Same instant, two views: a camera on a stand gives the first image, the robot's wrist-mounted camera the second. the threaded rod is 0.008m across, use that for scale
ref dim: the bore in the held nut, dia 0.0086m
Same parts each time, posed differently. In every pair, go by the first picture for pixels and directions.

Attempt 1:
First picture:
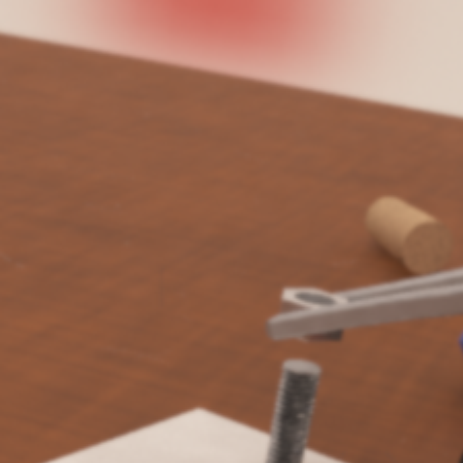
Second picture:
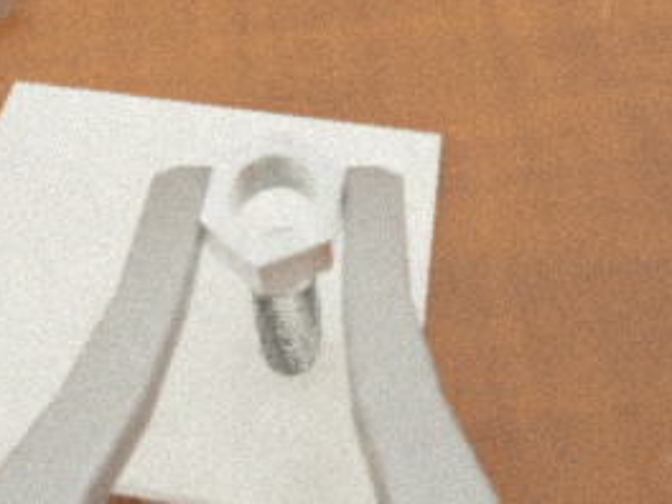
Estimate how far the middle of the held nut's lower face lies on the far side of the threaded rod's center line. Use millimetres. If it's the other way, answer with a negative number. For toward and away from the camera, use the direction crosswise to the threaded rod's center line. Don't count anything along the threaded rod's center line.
0.0

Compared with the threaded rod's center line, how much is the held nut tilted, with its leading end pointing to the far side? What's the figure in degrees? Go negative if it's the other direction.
0

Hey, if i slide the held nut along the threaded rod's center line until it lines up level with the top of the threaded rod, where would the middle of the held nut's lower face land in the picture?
[302, 365]

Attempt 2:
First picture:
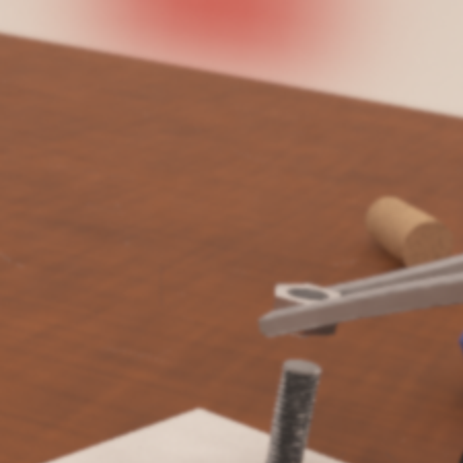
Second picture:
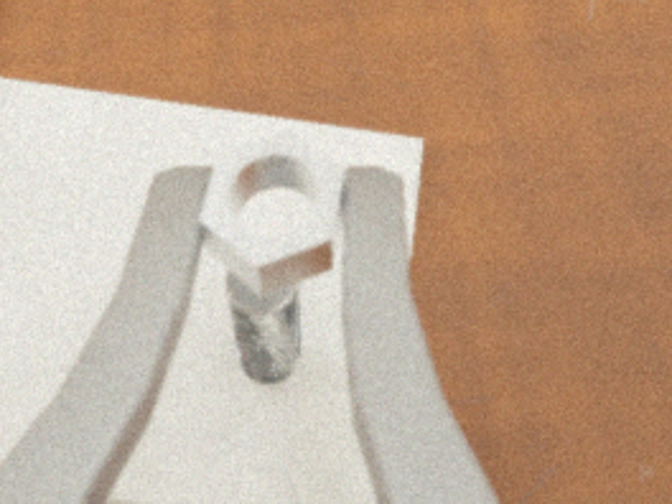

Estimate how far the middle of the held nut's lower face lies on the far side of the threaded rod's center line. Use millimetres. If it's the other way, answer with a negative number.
2.3

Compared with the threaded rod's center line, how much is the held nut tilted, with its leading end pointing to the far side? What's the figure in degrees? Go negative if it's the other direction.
1

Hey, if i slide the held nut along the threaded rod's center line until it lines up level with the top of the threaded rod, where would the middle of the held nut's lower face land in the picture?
[296, 361]

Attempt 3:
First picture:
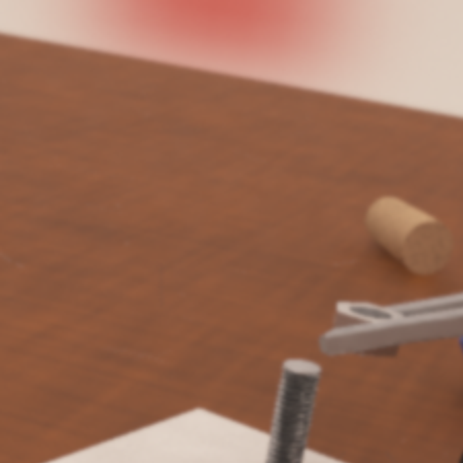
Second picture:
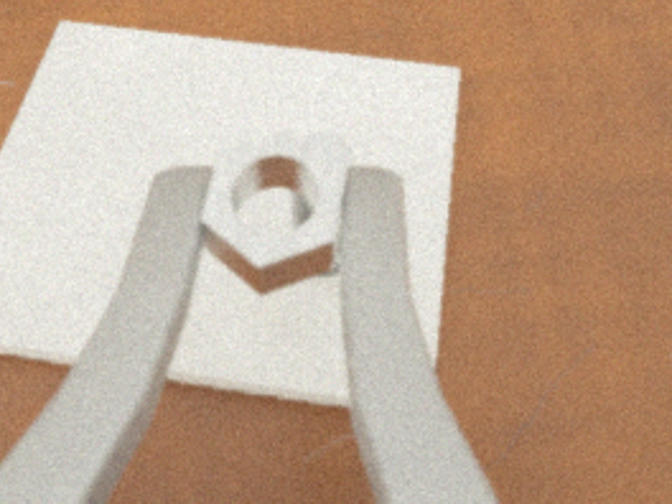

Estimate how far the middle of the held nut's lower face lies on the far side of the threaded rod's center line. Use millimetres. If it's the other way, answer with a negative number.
-7.7

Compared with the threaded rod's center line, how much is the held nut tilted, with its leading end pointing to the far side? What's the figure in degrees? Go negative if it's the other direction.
-2

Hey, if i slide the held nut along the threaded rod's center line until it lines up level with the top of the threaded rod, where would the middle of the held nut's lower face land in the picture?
[354, 387]

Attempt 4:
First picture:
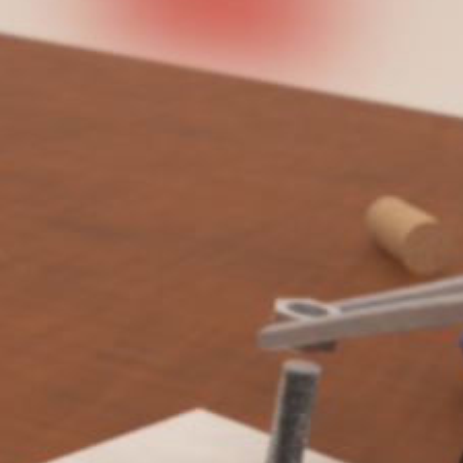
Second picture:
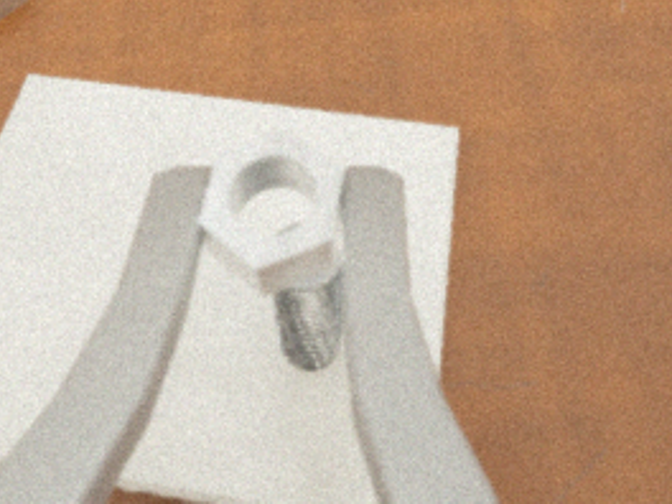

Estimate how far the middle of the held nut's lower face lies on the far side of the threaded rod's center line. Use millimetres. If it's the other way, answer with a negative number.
-2.2

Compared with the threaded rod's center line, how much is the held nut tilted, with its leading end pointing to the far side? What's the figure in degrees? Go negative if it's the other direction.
1

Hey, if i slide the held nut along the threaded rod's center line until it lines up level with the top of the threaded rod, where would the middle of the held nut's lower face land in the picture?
[296, 368]
